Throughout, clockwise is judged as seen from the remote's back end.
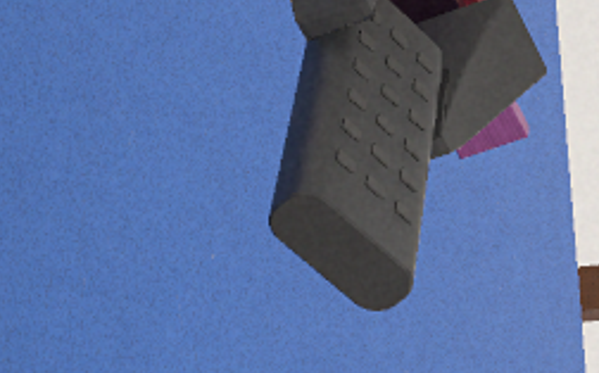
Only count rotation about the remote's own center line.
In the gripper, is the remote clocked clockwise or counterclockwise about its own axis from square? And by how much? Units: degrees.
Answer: clockwise, 20 degrees

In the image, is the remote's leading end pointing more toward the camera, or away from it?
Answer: toward
